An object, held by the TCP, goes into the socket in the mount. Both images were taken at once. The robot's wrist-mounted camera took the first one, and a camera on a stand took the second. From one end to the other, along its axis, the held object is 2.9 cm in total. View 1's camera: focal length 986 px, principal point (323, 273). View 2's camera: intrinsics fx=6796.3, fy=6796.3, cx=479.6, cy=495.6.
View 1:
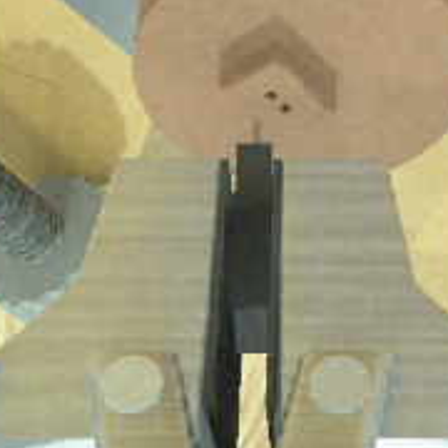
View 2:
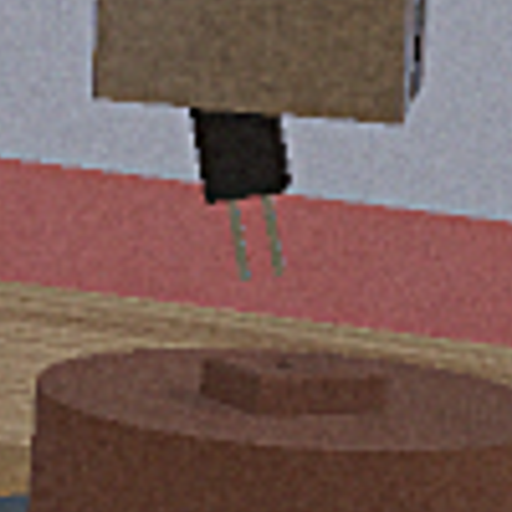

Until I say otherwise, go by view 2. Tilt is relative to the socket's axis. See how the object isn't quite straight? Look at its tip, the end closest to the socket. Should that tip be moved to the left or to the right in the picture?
Left

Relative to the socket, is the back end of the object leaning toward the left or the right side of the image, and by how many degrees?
Toward the left side, 13 degrees

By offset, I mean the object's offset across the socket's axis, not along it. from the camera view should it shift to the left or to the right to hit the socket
to the right

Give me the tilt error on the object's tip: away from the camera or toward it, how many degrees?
Toward the camera, 3°

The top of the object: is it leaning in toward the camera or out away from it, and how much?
Out away from the camera, 3 degrees

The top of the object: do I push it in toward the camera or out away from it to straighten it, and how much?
In toward the camera, 3 degrees

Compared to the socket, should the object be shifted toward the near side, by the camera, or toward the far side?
Toward the far side, 2 mm.

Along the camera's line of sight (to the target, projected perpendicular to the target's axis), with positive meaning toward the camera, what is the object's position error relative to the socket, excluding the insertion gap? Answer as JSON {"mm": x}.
{"mm": 2}
